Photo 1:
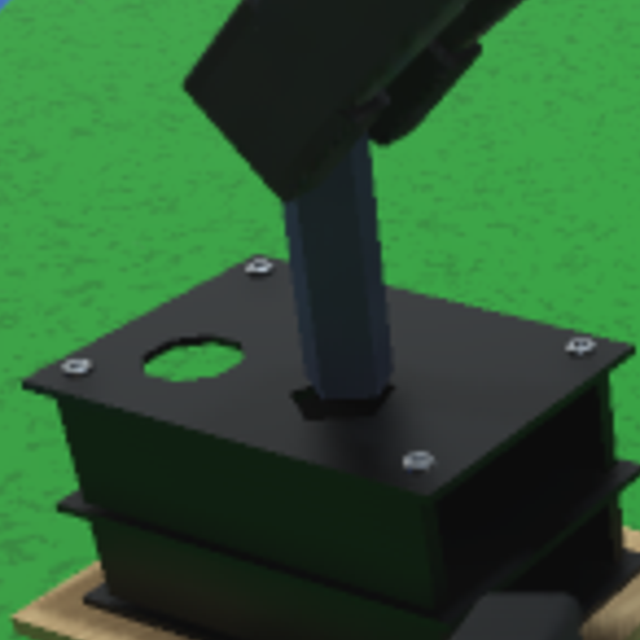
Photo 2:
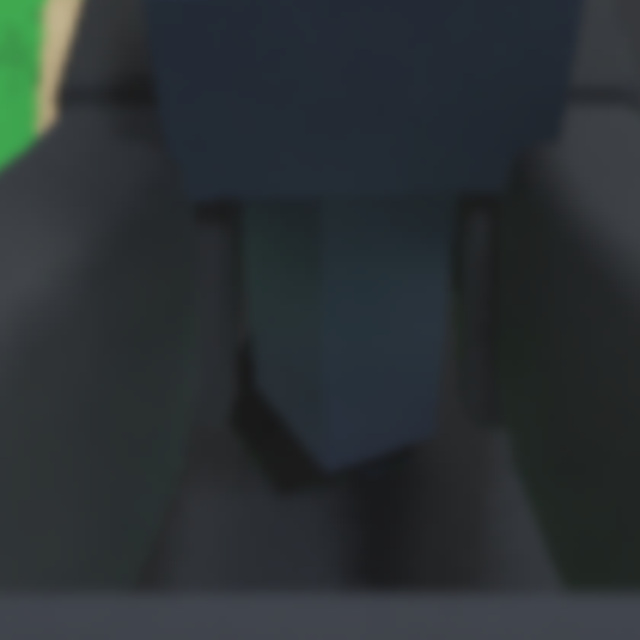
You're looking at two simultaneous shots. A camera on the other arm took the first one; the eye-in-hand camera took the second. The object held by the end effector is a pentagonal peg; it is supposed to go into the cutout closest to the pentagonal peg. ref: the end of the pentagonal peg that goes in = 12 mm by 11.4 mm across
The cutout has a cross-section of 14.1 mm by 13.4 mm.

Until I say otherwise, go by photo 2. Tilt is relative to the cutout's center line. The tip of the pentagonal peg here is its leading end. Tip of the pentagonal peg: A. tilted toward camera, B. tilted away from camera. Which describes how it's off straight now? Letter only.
B
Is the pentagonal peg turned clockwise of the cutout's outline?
No.
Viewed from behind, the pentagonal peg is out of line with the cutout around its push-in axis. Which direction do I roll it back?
Clockwise
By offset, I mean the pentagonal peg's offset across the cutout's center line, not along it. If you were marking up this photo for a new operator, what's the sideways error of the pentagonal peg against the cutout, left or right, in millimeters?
Right, 2.1 mm
